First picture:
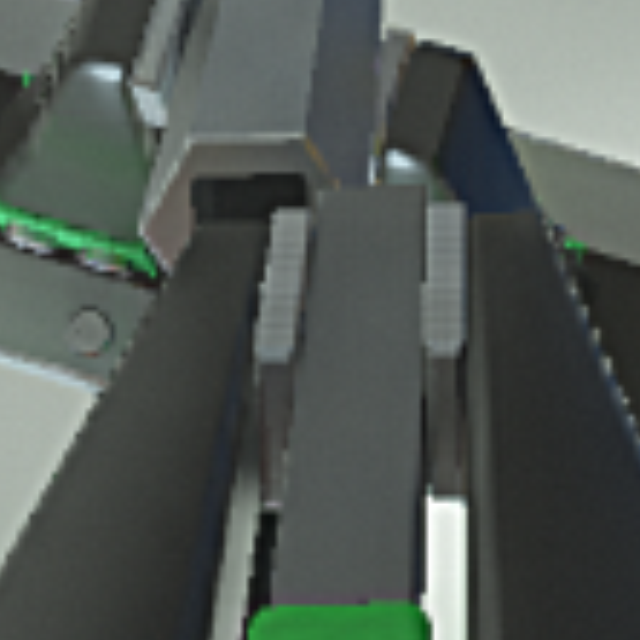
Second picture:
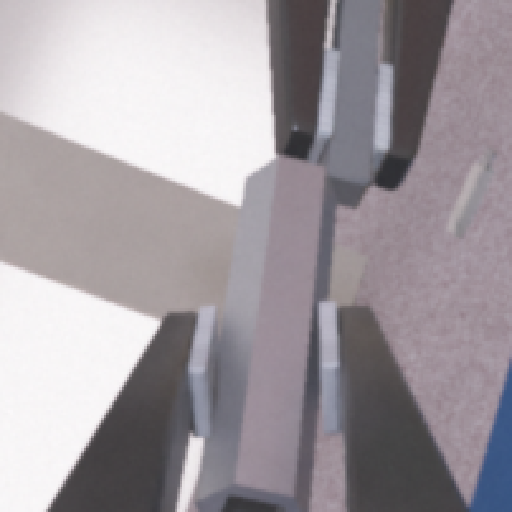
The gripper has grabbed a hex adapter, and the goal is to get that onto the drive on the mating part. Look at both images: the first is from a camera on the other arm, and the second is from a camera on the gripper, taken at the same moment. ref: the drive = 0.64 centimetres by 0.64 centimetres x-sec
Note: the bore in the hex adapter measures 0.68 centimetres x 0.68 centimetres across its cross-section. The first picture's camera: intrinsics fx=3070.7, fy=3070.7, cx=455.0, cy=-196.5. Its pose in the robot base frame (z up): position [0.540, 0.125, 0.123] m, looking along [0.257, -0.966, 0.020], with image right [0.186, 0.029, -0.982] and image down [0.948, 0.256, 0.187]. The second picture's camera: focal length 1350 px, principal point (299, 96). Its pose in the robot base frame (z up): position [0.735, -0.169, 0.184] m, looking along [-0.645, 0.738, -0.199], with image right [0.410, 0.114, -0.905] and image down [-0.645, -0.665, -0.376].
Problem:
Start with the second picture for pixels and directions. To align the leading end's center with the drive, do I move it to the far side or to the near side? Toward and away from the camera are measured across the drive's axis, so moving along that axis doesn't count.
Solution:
far side
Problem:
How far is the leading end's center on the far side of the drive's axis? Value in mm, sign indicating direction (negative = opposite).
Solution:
-2
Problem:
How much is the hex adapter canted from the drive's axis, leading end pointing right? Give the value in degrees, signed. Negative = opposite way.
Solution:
0
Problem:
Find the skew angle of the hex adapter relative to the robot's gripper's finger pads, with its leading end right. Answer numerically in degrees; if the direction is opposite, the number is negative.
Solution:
+6
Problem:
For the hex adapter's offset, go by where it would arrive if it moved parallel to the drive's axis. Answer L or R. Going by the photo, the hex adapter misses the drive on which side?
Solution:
L
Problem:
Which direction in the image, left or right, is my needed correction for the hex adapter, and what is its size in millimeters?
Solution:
Right, 7 mm
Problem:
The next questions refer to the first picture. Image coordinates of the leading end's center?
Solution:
(251, 228)
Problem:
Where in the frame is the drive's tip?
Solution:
(376, 233)
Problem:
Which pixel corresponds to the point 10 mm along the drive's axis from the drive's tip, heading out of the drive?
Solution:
(381, 167)
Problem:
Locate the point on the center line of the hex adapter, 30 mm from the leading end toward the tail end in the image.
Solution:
(281, 49)
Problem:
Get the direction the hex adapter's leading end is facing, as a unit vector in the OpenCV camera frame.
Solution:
[0.00, 0.27, -0.96]
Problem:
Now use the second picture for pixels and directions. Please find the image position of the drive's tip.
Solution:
(342, 192)
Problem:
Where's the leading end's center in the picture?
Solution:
(291, 186)
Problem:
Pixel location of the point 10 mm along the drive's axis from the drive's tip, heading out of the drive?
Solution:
(337, 247)
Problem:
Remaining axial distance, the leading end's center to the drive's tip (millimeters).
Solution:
1 mm
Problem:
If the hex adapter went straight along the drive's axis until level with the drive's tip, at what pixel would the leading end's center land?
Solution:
(292, 179)
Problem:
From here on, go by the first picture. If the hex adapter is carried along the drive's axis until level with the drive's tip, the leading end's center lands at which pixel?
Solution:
(249, 237)
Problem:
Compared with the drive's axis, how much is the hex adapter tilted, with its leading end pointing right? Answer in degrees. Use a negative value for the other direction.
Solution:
0
